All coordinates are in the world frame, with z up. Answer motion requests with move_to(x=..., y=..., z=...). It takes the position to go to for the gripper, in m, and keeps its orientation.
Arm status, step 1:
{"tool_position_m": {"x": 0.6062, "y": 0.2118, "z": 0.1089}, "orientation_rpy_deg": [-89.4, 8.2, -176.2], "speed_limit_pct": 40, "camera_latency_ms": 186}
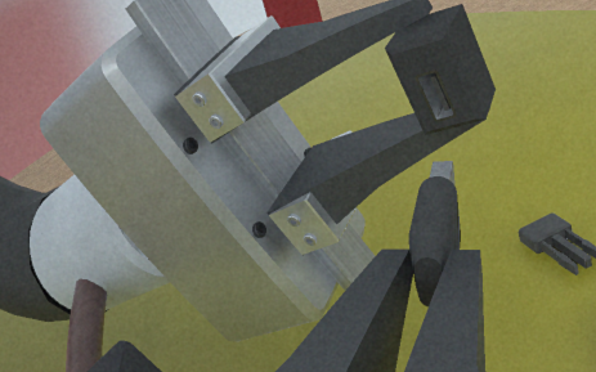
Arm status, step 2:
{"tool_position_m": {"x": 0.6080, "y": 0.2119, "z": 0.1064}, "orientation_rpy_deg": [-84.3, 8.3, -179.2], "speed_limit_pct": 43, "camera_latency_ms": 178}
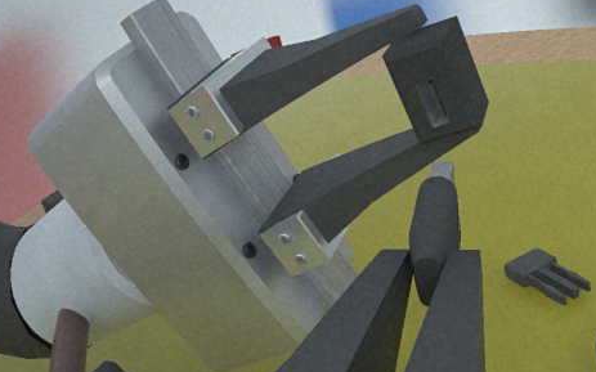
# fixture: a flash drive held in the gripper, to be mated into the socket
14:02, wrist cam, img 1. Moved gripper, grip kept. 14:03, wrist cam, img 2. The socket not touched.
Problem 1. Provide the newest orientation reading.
[-84.3, 8.3, -179.2]

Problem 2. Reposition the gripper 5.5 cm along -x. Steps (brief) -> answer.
Now at {"x": 0.6080, "y": 0.2119, "z": 0.1064}
Move by {"x": -0.0550, "y": 0.0000, "z": 0.0000}
x: 0.6080 - 0.0550 = 0.5530
y: 0.2119 + 0.0000 = 0.2119
z: 0.1064 + 0.0000 = 0.1064
So: move_to(x=0.5530, y=0.2119, z=0.1064)
